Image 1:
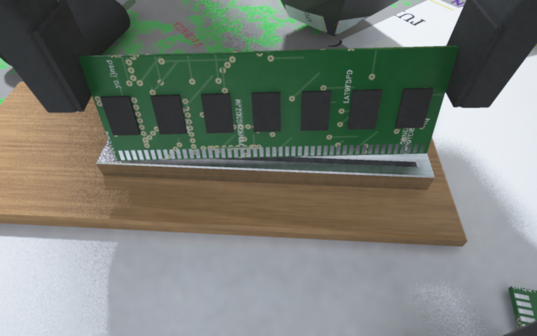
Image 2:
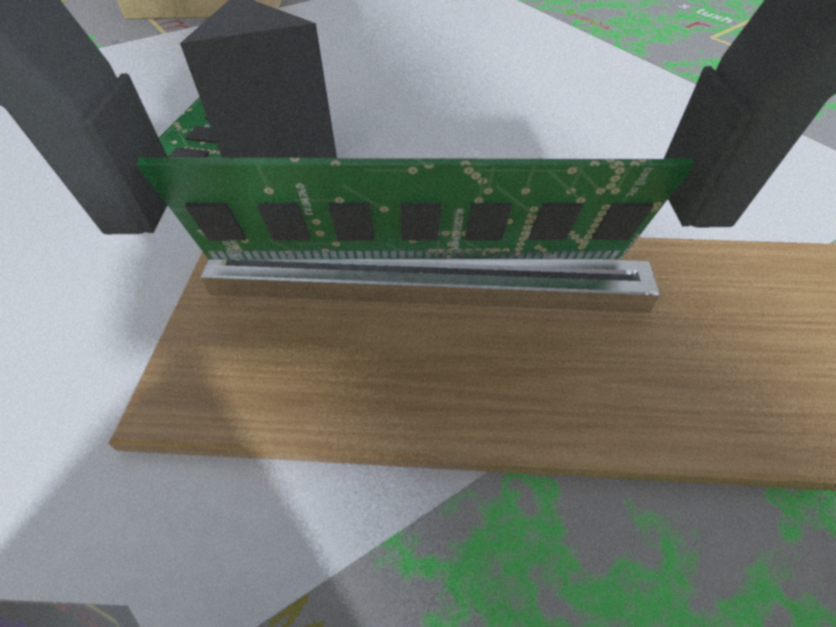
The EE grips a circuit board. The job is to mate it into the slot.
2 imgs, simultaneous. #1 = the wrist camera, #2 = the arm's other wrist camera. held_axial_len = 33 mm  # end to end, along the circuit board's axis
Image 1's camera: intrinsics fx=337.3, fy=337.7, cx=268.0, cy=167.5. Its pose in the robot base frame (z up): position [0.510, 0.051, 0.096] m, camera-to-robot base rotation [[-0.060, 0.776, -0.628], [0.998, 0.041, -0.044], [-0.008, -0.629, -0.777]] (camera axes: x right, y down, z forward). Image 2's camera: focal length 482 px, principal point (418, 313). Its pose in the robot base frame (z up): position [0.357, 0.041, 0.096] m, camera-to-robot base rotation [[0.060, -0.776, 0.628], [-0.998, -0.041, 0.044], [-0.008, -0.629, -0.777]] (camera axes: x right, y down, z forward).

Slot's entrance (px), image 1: (262, 156)
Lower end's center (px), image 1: (270, 156)
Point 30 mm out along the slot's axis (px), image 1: (260, 80)
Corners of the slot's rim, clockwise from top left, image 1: (121, 148), (410, 160), (411, 165), (118, 153)
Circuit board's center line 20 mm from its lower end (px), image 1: (268, 97)
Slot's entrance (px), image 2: (426, 268)
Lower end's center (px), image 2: (416, 257)
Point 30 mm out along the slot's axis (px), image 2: (427, 158)
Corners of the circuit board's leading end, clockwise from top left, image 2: (220, 254), (609, 253), (610, 259), (219, 260)
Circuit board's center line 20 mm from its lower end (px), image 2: (416, 205)
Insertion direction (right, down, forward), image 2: [0.01, 0.63, 0.78]
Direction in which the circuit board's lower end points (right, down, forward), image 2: [-0.01, 0.41, 0.91]
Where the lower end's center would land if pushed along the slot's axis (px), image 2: (416, 263)
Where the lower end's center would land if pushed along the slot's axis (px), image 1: (270, 160)
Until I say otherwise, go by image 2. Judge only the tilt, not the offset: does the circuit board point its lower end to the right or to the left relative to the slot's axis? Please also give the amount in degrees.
1° left
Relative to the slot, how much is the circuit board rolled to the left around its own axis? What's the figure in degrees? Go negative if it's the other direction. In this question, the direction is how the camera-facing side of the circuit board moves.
-4
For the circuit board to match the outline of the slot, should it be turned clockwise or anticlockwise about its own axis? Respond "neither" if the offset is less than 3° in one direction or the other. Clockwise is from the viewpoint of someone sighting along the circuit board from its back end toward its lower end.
Clockwise
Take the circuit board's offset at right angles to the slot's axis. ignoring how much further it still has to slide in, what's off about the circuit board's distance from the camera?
it's too far
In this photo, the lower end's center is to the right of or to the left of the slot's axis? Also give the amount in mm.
2.5 mm left
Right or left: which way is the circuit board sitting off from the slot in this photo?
left
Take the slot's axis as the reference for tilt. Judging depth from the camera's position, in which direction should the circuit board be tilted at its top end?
Away from the camera's position
